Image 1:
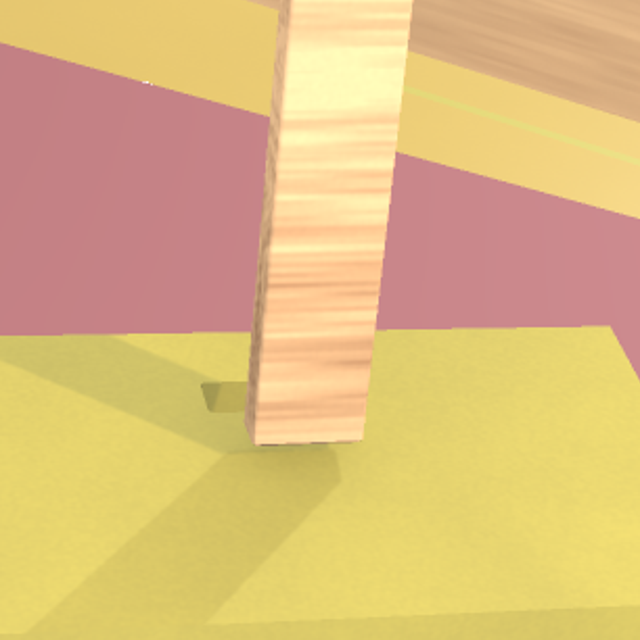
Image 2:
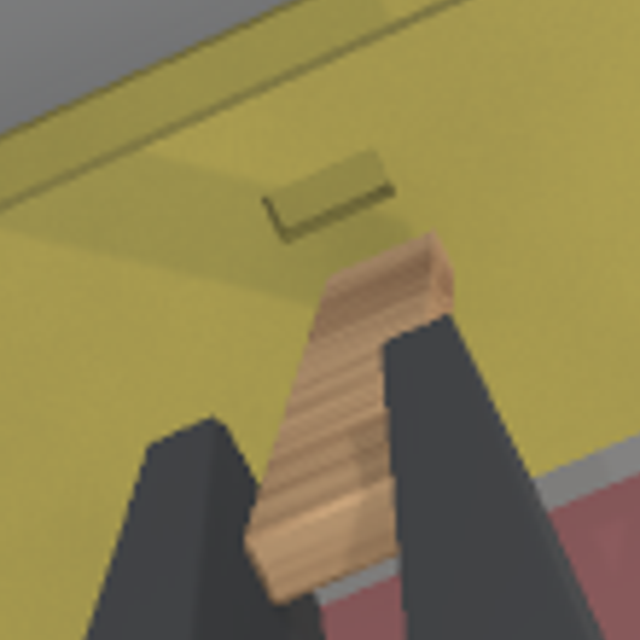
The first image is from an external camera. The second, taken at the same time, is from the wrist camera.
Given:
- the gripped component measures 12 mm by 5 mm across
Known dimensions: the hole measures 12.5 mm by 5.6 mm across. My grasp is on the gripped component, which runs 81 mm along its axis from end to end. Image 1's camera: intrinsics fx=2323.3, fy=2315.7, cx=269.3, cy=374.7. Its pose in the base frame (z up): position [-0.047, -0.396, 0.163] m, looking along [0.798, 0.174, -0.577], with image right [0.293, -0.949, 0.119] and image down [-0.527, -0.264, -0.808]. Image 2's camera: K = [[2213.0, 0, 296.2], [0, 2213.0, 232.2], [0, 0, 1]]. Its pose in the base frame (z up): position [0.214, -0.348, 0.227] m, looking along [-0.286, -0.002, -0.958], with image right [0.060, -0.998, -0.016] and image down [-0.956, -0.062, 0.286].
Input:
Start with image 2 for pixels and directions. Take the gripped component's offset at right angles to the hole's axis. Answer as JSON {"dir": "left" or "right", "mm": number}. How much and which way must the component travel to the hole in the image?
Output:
{"dir": "left", "mm": 5.9}
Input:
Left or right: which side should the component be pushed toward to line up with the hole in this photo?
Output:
left
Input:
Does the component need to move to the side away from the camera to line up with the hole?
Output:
No
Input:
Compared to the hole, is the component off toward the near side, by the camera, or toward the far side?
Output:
Toward the far side, 7.8 mm.
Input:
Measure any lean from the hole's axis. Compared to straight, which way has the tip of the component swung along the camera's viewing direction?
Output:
Away from the camera
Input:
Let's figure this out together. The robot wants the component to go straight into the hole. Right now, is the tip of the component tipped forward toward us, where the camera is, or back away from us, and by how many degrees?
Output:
Back away from us, 6 degrees.
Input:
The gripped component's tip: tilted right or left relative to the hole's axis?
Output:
Right
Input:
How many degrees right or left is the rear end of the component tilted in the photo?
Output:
3° left.
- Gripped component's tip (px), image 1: (302, 435)
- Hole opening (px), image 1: (260, 396)
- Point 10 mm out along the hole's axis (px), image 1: (271, 321)
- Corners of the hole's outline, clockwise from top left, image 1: (199, 382), (310, 380), (321, 410), (208, 412)
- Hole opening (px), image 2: (328, 196)
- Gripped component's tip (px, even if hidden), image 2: (390, 274)
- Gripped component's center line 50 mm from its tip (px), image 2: (365, 409)
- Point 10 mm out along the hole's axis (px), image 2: (328, 224)
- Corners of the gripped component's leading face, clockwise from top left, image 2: (332, 278), (432, 234), (449, 270), (349, 314)
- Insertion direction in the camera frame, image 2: [0.02, -0.29, 0.96]
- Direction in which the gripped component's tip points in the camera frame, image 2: [0.08, -0.19, 0.98]
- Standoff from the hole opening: 1.9 mm
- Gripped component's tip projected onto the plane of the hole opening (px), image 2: (390, 268)
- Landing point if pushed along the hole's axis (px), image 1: (300, 449)
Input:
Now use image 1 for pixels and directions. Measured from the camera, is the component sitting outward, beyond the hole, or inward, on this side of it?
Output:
Inward
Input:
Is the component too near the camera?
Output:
Yes
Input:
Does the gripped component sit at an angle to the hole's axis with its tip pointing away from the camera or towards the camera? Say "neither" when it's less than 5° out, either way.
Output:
Towards
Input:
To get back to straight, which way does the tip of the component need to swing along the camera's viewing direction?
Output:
Away from the camera
